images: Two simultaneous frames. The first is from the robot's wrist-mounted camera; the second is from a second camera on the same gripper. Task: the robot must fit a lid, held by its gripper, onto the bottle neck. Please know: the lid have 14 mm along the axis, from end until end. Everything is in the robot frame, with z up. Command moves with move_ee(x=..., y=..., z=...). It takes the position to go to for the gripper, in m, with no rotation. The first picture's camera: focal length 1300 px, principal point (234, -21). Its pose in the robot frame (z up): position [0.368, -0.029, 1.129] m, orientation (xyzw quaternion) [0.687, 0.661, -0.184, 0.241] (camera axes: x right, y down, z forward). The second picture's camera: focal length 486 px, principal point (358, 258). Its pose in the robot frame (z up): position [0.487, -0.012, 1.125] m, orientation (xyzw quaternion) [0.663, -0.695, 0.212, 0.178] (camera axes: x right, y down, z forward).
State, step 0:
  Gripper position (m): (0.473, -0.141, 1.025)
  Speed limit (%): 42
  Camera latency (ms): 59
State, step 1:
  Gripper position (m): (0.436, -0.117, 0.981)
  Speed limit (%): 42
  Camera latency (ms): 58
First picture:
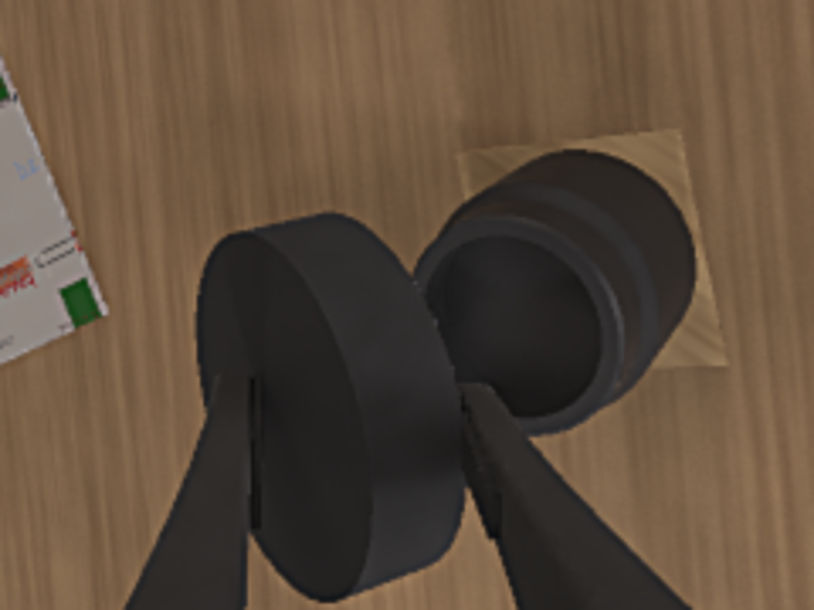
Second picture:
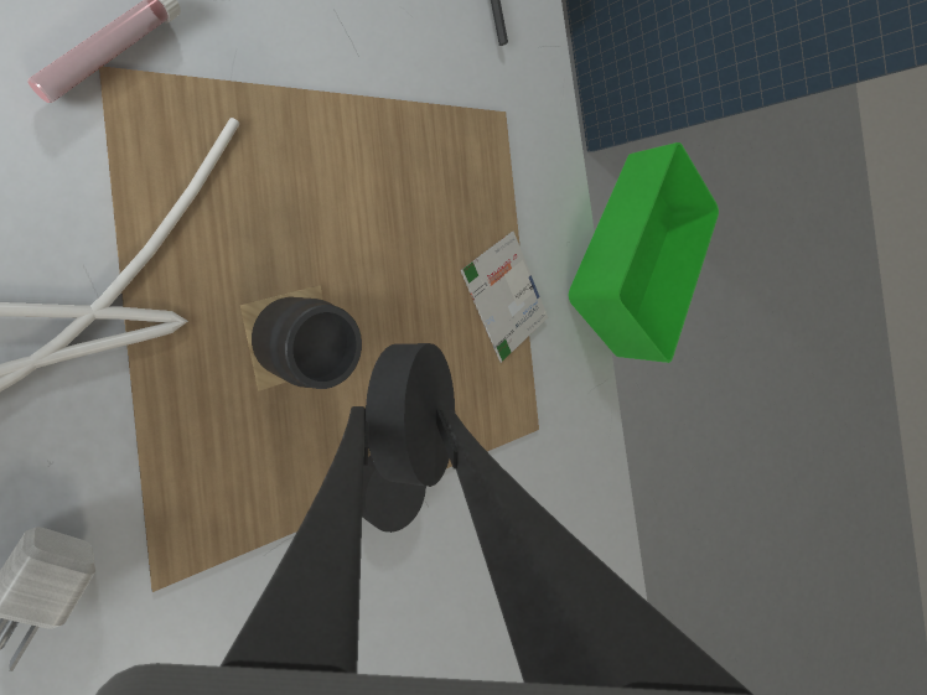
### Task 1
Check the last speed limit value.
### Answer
42%
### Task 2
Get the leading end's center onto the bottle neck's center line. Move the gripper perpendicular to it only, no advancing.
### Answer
move_ee(x=0.450, y=-0.121, z=0.981)
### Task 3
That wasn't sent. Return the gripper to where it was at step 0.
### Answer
move_ee(x=0.473, y=-0.141, z=1.025)
